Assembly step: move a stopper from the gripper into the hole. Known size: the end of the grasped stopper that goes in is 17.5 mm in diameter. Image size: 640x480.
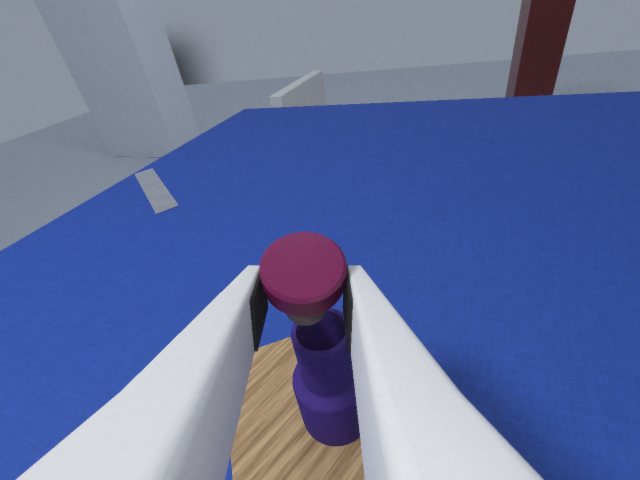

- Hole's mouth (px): (320, 329)
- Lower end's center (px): (305, 305)
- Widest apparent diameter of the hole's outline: 51 px
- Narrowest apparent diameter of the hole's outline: 40 px
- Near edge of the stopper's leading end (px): (309, 325)
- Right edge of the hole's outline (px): (345, 324)
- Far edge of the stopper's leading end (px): (302, 287)
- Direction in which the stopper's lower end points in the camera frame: [0.00, 0.63, 0.78]
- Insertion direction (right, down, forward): [0.13, 0.81, 0.57]
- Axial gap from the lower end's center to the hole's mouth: 13.6 mm
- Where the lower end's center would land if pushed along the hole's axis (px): (311, 332)
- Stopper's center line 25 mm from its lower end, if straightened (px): (292, 246)
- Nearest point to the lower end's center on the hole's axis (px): (315, 303)

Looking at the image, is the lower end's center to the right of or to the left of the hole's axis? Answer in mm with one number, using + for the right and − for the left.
-3.4

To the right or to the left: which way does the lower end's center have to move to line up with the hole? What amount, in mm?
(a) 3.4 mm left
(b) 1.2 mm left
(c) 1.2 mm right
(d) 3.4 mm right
d

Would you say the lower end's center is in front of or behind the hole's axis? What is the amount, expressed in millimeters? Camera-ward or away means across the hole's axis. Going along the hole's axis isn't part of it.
In front, 0.3 mm

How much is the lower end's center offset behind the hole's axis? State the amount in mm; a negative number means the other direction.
-0.3

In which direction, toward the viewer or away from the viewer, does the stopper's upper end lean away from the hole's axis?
Toward

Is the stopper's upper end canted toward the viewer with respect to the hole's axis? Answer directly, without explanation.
Yes
